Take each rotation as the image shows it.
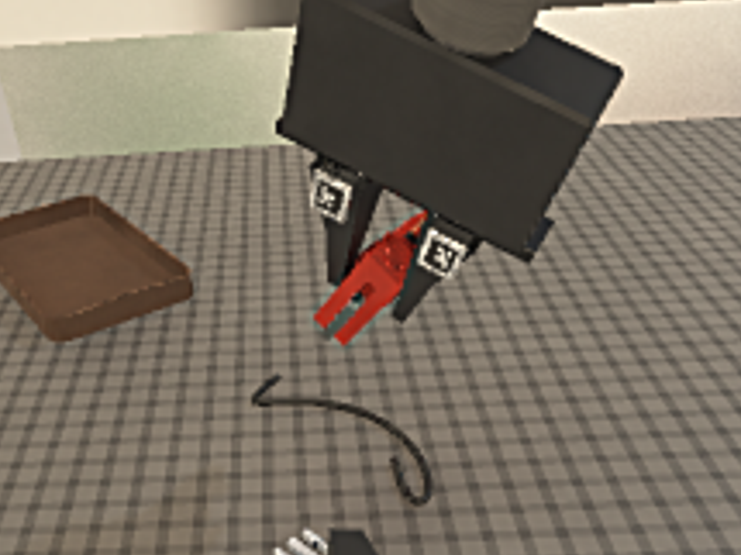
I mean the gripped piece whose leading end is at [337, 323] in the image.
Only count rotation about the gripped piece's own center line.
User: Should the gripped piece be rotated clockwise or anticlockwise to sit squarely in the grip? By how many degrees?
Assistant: Anticlockwise, 19 deg
